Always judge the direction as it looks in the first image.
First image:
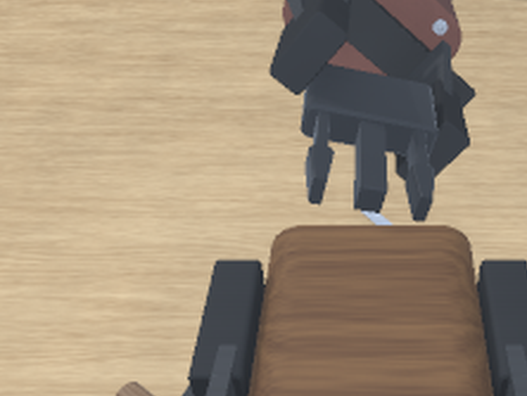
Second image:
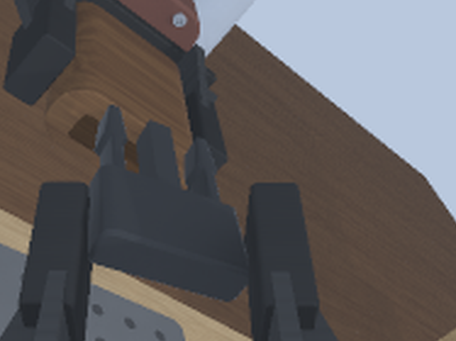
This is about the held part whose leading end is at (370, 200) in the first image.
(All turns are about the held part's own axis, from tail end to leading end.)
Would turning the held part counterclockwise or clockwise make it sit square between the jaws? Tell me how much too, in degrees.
clockwise, 28°
